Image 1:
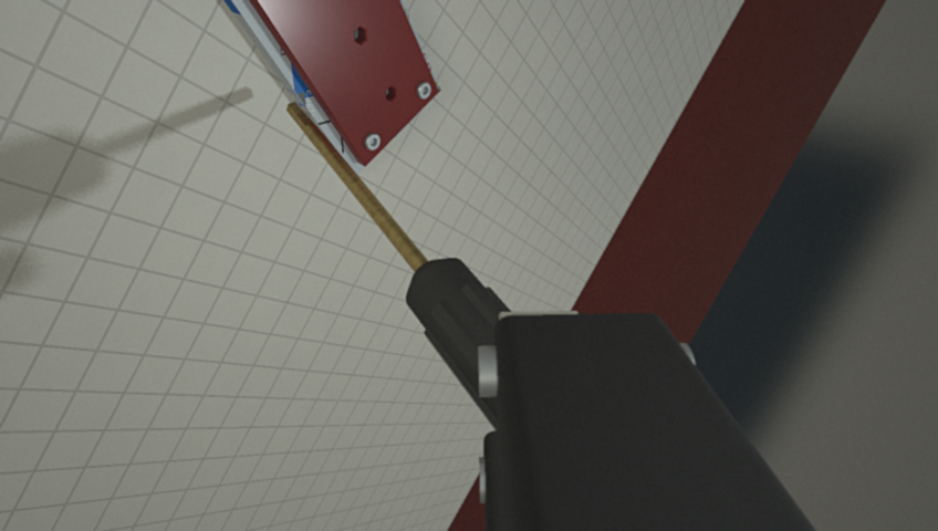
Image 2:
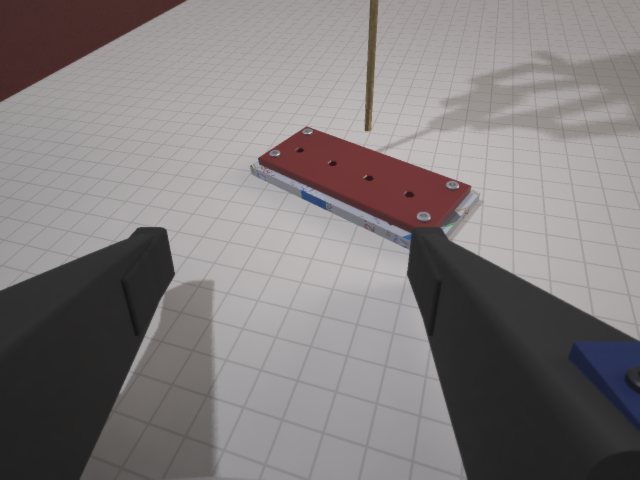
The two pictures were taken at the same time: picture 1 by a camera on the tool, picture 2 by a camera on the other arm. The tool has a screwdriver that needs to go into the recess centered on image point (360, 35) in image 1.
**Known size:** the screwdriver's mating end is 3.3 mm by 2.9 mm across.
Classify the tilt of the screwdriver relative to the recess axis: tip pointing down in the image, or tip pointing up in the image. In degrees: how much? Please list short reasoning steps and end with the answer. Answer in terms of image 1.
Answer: Tip at (292, 107)
50 mm back along its center line: (400, 240)
If it were straight, that would be at (437, 177)
The difference has a component of 72.4 px down in the image
At about 5.26 px/mm, that's 72.4 / 5.26 = 13.8 mm
Its rear end leans asin(13.8 / 50) = 16° that way, so its tip points up in the image
=> 16° up
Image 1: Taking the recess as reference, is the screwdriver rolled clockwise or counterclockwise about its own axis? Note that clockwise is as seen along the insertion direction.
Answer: clockwise
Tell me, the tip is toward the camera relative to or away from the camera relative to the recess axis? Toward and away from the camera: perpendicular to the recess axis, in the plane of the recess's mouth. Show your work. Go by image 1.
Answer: Image 1: tip at (292, 107), recess at (360, 35)
Image 2: tip at (367, 130), recess at (332, 163)
Let g be the gap along the axis, d the offset away from image 1's camera, and s the offset downward in image 1
s ≈ 21.6 mm
In image 1 it looks -12.2 mm out along the axis: 0.61 g + 0.79 d - 0.1 s = -12.2
In image 2 it looks 13.6 mm out along the axis: 0.83 g + 0.04 d + 0.55 s = 13.6
Solving: g = 2.8 mm, d = -14.9 mm
=> toward
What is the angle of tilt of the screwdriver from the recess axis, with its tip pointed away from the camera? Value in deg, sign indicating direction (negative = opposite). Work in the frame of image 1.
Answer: 2
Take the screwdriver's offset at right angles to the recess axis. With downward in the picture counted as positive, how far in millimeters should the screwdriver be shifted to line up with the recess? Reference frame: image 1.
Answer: -21.6 mm
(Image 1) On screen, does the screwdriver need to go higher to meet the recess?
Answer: Yes
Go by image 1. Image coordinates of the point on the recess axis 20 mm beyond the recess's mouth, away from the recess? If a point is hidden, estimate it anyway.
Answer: (413, 51)
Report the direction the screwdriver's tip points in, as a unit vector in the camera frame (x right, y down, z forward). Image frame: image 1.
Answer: [-0.57, -0.65, 0.49]
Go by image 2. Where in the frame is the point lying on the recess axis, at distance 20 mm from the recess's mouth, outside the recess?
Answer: (330, 120)
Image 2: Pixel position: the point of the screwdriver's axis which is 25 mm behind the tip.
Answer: (370, 71)
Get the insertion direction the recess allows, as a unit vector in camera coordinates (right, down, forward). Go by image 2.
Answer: [0.06, 0.71, 0.70]
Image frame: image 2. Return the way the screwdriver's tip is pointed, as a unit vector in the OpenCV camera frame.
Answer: [0.00, 0.88, 0.48]
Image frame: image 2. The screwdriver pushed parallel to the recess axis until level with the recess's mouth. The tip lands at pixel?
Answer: (367, 136)
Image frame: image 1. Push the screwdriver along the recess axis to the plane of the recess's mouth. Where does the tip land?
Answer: (286, 104)
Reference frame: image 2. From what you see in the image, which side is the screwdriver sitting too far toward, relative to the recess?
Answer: The right
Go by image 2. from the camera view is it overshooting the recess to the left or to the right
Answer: to the right
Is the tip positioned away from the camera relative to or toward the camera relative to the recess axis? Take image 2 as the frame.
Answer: away
